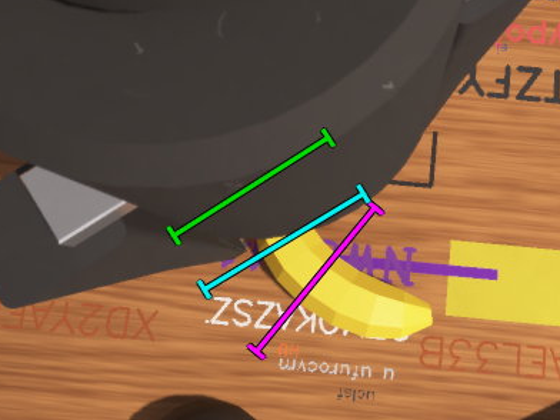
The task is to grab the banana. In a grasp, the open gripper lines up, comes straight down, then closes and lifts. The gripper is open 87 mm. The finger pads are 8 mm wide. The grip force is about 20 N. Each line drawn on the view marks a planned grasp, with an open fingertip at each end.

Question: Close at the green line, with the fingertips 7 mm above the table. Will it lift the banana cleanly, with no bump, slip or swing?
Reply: No
